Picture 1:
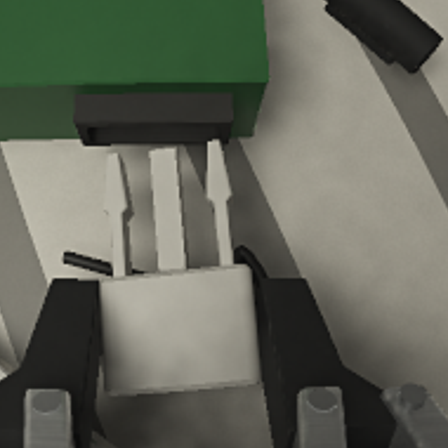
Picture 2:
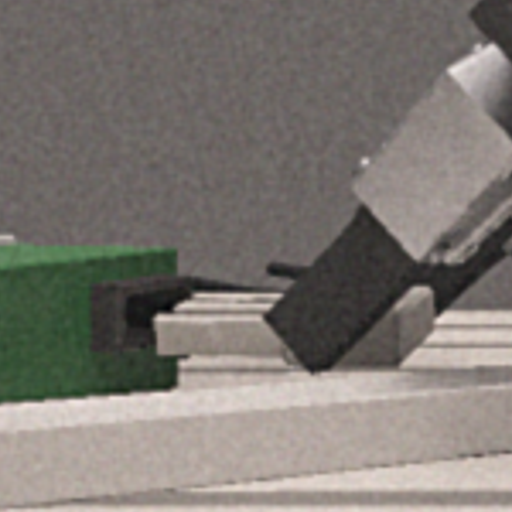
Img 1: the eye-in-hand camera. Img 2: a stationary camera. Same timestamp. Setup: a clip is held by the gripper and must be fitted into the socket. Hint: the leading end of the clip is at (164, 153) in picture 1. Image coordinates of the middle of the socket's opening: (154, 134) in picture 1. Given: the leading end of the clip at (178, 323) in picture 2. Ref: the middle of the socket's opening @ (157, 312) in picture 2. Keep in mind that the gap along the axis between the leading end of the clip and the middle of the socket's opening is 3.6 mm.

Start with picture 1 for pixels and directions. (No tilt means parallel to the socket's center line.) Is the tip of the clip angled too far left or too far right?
Too far left
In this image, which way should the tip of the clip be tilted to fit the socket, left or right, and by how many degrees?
Right, 4 degrees
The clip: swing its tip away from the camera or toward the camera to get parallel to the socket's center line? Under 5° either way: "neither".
neither
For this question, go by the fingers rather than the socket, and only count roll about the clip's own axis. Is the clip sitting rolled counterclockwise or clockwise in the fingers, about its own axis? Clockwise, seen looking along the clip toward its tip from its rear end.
Counterclockwise
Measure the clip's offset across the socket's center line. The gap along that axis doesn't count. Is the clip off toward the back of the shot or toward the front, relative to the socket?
Toward the back
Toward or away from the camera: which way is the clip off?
Away from the camera
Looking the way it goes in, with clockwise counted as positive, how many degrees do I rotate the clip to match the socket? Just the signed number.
+7
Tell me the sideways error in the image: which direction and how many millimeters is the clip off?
Right, 2.3 mm
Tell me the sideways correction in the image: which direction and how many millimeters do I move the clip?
Left, 2.3 mm
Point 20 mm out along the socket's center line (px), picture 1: (153, 225)
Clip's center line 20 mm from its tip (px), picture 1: (172, 244)
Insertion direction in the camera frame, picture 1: [0.00, -0.96, 0.26]
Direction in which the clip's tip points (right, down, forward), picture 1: [-0.08, -0.96, 0.28]
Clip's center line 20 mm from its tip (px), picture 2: (272, 324)
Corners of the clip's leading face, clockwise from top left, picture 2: (155, 317), (198, 293), (200, 328), (157, 355)
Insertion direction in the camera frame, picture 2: [-0.93, -0.03, 0.37]
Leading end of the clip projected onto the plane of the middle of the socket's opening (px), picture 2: (162, 322)
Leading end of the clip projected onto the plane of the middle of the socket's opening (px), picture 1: (164, 138)
